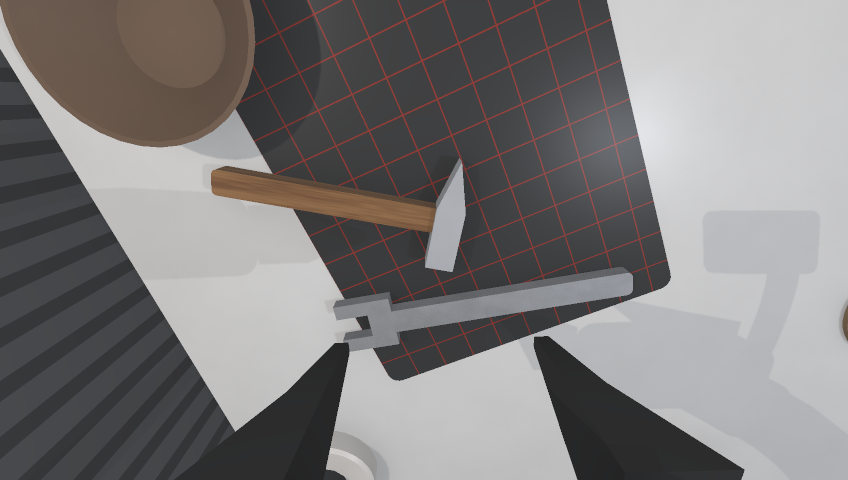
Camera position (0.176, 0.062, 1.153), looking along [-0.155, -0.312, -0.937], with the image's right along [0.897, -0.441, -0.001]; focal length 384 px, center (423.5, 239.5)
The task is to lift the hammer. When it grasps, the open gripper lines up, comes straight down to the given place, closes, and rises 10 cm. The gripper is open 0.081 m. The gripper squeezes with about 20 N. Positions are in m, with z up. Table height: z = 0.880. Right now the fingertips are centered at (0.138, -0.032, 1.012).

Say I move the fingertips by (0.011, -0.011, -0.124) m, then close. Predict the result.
It's held firmly, and lifts cleanly.

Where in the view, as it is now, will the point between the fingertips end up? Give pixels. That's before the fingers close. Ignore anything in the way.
(454, 249)

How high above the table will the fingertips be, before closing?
0.008 m

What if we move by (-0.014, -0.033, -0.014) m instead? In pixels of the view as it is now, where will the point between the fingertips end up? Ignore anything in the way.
(442, 387)

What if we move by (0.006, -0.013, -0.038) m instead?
(459, 315)

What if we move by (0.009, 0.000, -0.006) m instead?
(459, 327)

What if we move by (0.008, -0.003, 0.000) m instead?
(459, 342)

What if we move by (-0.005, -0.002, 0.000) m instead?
(433, 352)

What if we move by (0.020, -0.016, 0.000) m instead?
(497, 355)

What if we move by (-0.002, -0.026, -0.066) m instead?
(452, 312)

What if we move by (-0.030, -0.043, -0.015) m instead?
(424, 410)
